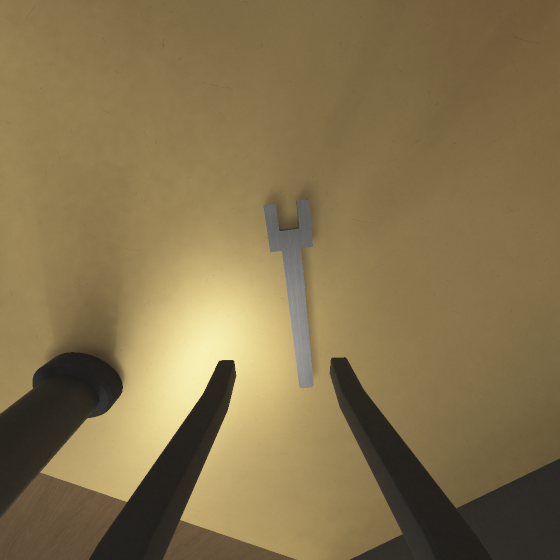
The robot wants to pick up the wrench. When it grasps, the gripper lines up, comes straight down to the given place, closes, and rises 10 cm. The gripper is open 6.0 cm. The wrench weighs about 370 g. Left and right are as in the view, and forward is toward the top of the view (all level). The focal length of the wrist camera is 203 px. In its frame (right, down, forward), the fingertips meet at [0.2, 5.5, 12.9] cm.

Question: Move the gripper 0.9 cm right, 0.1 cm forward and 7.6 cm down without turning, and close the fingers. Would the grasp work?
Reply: No
